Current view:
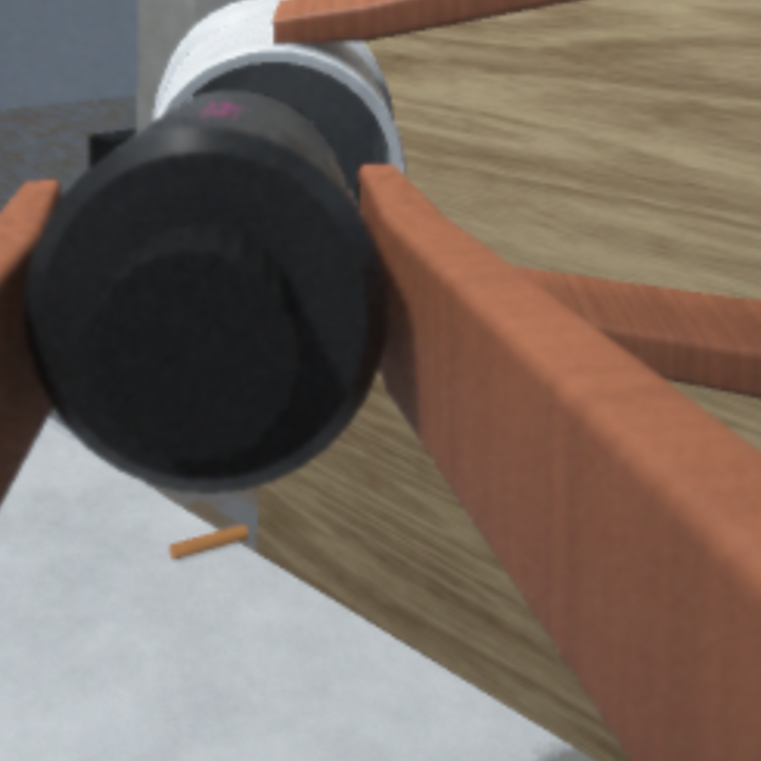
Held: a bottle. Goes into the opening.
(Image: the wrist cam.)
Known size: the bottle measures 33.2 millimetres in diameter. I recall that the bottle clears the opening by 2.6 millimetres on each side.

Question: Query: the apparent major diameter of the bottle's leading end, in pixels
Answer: 187

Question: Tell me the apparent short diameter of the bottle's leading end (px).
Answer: 184

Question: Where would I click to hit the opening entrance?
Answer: (274, 176)

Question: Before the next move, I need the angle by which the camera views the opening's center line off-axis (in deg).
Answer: 18.7

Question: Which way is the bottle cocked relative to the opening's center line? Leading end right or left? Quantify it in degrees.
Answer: 1.0° right

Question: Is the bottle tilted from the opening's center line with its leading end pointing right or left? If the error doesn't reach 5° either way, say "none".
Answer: none

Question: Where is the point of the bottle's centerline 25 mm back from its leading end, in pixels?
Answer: (228, 221)

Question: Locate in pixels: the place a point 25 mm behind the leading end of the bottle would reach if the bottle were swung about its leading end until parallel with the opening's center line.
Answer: (230, 257)

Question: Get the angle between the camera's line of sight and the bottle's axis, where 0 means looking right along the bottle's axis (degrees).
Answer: 8.7

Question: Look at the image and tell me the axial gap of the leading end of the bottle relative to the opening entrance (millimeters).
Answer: 8.0

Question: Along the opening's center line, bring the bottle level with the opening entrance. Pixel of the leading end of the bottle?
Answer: (237, 177)

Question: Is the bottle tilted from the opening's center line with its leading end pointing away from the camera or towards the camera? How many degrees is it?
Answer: 11.1° away

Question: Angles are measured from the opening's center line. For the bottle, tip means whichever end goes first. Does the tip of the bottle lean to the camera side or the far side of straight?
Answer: It leans to the far side, by 11.1°.

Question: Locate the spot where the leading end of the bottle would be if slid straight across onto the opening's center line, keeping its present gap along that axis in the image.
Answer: (274, 193)

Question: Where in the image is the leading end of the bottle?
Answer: (235, 193)

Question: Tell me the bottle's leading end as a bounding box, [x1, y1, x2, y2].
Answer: [143, 100, 328, 286]
